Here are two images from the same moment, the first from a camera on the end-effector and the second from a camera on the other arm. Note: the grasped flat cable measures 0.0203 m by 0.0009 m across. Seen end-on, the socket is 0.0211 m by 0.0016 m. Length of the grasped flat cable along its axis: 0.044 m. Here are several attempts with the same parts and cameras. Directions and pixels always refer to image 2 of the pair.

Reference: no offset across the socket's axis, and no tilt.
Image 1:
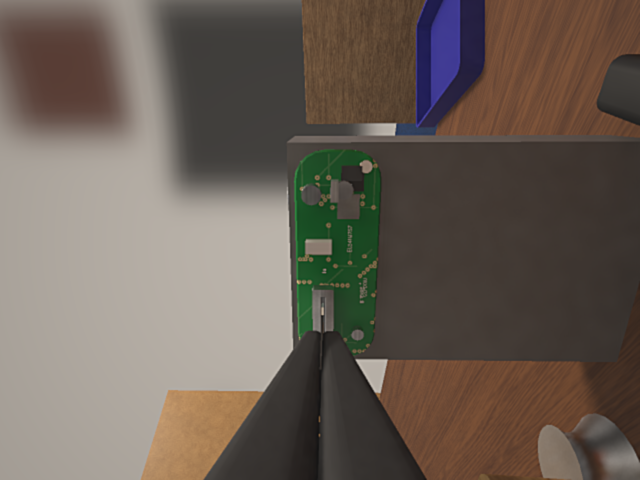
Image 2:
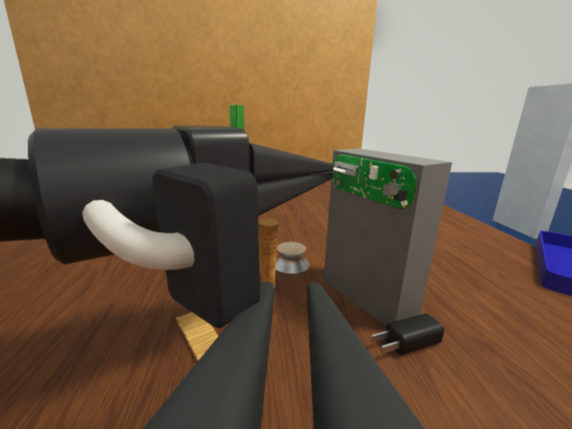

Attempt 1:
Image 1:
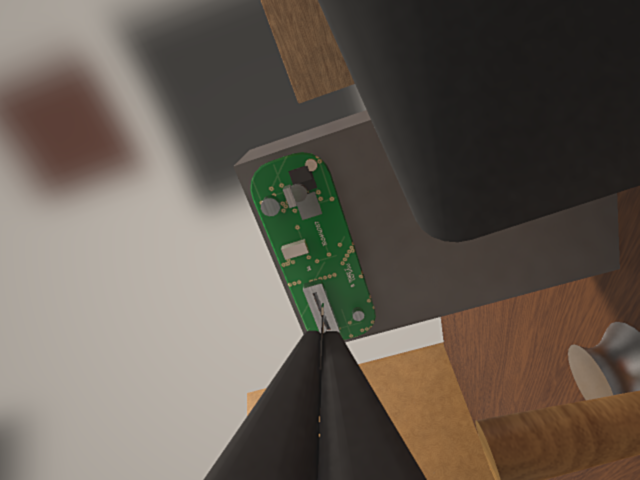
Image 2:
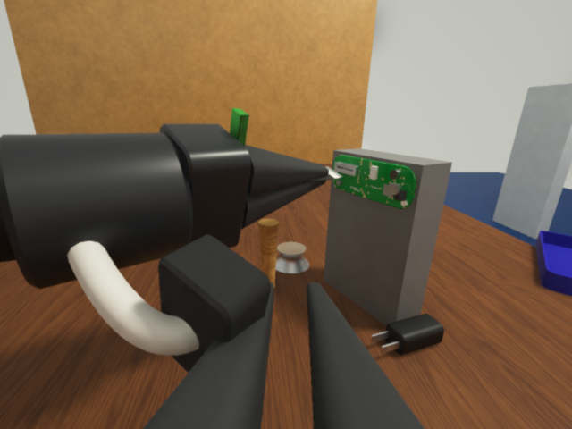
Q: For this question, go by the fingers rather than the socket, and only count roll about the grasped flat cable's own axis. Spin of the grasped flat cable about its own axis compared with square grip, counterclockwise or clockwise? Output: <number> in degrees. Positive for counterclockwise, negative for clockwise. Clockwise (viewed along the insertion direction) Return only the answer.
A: 0.0
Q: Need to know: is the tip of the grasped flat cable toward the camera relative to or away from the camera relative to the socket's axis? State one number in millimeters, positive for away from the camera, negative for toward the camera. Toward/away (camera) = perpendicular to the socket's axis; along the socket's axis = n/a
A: -2.6
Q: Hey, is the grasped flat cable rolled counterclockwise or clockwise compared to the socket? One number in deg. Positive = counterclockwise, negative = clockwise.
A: -18.0
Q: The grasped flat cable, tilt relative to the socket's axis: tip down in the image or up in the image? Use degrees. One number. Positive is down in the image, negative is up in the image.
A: -1.1
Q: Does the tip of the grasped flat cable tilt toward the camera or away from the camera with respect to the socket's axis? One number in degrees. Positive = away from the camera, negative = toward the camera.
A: 4.1
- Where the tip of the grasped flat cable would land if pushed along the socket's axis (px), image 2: (346, 170)
